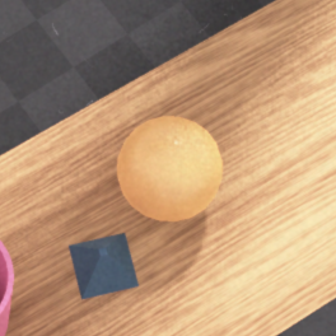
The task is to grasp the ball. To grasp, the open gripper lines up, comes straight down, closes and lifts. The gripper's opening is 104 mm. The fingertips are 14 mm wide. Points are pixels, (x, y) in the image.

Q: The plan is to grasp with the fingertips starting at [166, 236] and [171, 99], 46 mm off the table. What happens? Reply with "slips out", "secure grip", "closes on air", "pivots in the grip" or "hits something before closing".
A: secure grip
